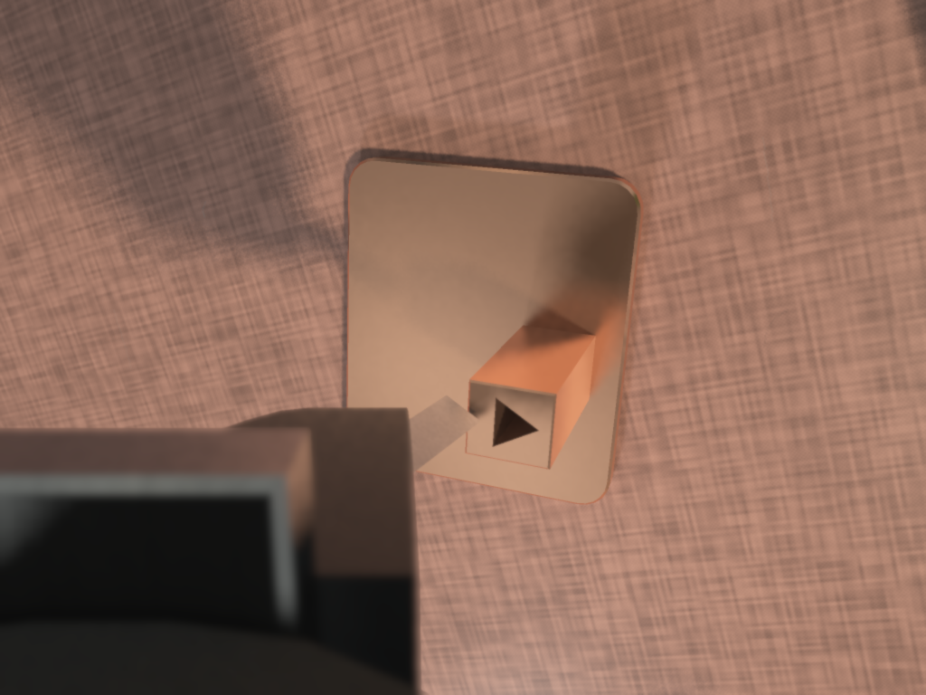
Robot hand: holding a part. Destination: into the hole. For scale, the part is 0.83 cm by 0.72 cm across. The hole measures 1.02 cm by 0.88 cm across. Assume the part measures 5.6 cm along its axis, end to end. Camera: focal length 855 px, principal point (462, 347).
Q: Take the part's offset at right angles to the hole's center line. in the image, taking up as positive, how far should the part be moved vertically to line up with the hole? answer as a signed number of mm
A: -1 mm

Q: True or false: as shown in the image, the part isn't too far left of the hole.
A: False

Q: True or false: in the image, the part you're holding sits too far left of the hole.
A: True

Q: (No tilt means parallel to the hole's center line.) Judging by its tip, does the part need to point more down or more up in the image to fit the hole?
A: up

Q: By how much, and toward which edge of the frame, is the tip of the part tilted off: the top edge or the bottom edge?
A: 2° toward the bottom edge

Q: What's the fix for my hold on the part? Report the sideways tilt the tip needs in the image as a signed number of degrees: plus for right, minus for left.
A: -7°

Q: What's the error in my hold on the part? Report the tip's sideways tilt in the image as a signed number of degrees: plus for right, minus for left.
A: 7°

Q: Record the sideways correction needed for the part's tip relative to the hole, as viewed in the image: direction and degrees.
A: Left, 7°

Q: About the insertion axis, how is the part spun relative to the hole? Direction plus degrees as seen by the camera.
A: CCW 4°

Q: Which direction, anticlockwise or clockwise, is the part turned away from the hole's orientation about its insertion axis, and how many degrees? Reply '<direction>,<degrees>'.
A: anticlockwise,4
